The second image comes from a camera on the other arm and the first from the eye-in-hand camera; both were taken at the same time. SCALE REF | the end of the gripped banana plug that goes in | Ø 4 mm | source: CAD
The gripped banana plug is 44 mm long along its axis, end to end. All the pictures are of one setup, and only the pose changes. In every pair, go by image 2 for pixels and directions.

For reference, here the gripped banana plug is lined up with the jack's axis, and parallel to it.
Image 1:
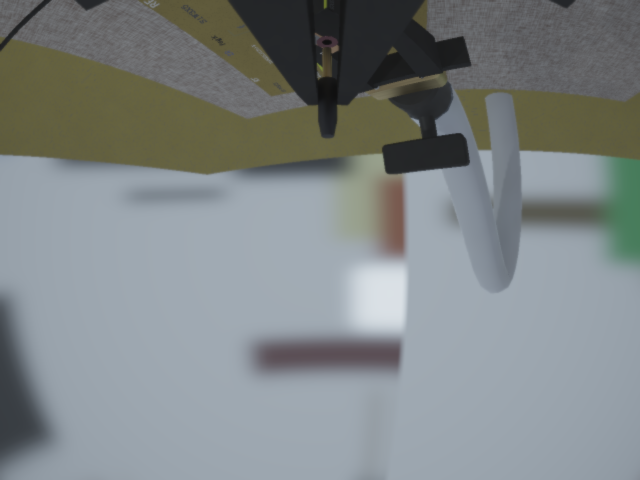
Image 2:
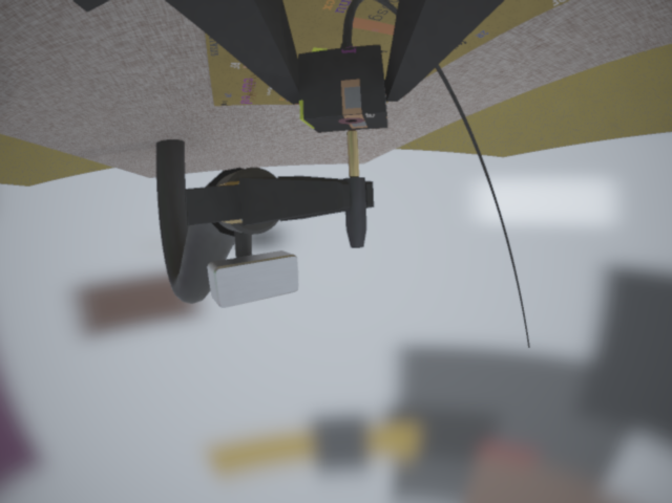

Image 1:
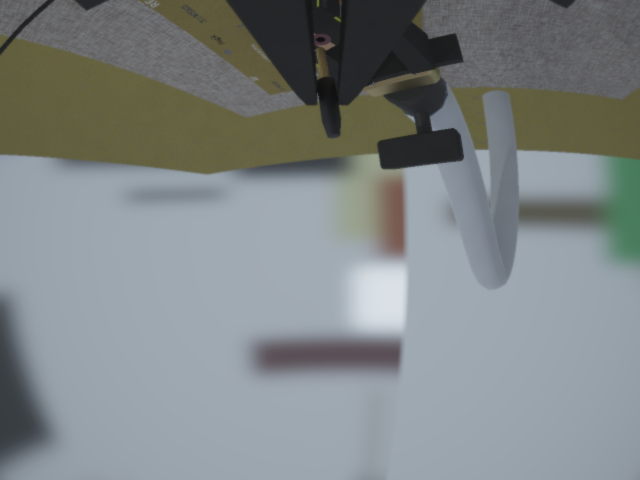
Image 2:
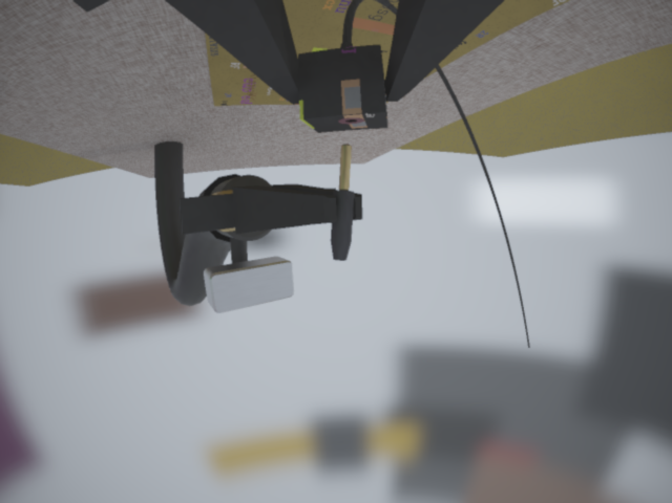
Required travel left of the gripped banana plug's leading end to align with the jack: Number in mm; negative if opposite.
-2.3
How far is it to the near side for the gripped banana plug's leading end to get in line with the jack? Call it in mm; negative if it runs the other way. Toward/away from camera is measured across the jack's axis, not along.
3.3
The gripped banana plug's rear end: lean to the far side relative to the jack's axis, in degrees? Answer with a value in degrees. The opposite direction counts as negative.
-5
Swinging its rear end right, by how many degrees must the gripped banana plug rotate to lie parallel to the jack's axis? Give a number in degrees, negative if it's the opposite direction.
6
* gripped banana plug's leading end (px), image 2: (346, 144)
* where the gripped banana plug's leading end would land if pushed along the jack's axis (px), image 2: (345, 123)
